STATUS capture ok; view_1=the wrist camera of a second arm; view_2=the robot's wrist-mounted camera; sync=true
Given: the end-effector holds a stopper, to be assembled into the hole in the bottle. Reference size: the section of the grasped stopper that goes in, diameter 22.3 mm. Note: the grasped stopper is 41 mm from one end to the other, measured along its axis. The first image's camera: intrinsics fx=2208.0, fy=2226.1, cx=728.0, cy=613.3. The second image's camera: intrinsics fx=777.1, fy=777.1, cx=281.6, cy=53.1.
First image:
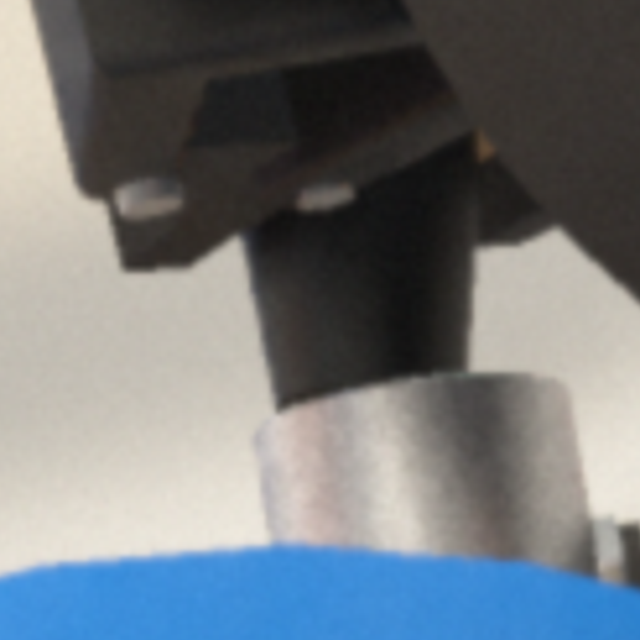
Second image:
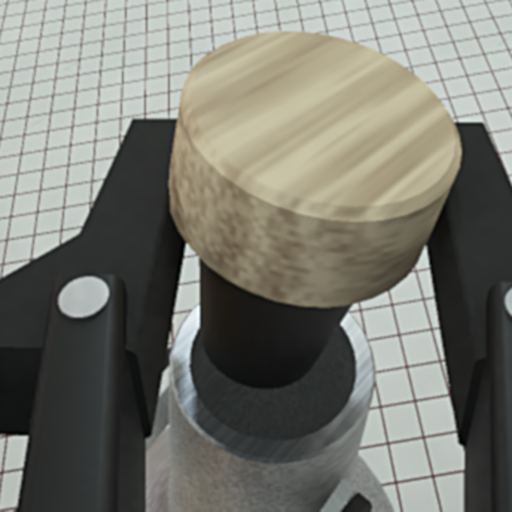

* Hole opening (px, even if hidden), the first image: (412, 412)
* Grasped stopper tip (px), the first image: (372, 407)
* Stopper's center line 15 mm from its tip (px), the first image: (360, 244)
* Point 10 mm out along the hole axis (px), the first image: (393, 302)
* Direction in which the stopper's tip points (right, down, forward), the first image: [0.09, 0.98, -0.16]
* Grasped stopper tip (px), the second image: (260, 332)
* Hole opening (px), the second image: (273, 359)
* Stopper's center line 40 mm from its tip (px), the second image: (323, 111)
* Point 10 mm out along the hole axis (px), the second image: (279, 312)
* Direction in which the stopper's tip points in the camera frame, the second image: [-0.19, 0.81, 0.56]
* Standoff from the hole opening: 0.13 cm
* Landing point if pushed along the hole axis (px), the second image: (260, 338)
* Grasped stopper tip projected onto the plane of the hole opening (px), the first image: (374, 421)

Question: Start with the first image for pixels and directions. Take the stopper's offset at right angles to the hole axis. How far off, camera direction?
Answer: 1.4 mm too far from the camera.

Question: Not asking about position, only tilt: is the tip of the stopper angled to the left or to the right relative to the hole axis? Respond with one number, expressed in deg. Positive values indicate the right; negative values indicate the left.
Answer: -5.1

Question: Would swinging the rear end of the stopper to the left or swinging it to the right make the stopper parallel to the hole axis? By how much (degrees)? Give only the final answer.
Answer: Left, 5.1°

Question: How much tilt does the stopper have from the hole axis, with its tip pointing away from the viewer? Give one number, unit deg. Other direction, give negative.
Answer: -3.3

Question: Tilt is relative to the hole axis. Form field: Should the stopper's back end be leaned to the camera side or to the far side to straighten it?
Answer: The back end should be leaned 3.3° to the camera side.
